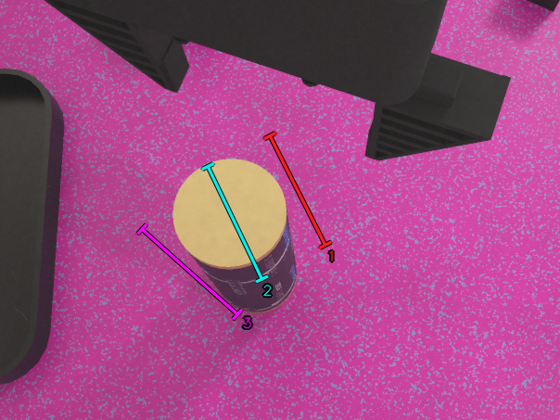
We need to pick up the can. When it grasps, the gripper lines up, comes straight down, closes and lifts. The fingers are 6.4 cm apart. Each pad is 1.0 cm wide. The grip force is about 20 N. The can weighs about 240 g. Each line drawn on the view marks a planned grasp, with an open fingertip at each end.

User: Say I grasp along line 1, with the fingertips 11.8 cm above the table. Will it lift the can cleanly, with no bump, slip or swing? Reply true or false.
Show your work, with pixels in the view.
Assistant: Open fingertips: [269, 135] and [325, 245]
Way in: clear.
Between the pads: nothing. They close 0.3 cm to the side of it.
Answer: false
